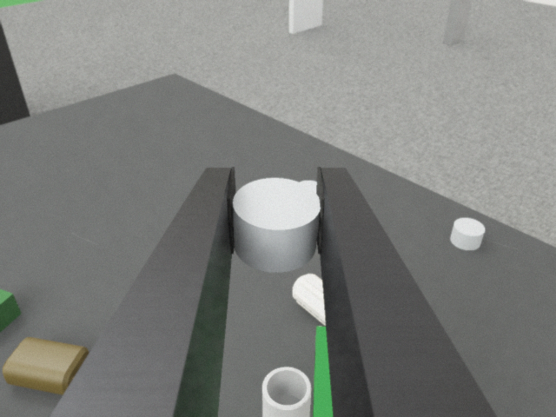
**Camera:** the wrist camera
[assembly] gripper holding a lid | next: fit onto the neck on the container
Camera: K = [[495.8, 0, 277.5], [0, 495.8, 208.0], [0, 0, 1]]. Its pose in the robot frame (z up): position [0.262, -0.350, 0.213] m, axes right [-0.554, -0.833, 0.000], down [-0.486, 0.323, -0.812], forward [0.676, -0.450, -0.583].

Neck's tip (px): (286, 387)
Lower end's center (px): (275, 244)
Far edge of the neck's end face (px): (286, 366)
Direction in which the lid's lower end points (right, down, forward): [-0.04, 0.80, 0.60]
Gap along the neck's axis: 63.5 mm
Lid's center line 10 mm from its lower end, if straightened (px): (274, 214)
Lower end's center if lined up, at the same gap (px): (289, 243)
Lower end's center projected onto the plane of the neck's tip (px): (275, 387)

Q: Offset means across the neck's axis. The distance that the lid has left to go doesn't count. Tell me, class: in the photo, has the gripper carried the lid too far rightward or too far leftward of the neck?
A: It has carried it too far leftward.

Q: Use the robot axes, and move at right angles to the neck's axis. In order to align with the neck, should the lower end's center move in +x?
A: No

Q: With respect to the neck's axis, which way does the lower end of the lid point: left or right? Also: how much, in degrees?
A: Left, 2°

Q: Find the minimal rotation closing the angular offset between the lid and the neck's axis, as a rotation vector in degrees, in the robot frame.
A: [-1, 2, 0]

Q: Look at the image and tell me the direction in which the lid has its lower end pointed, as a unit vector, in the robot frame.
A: [0.03, 0.02, -1.00]

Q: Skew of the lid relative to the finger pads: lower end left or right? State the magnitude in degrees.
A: Left, 2°

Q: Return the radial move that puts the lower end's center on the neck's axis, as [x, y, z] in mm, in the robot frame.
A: [-1.9, -3.3, 0.0]

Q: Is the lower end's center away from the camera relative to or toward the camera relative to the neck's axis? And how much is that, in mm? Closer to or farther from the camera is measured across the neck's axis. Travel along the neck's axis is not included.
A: Toward, 0.3 mm
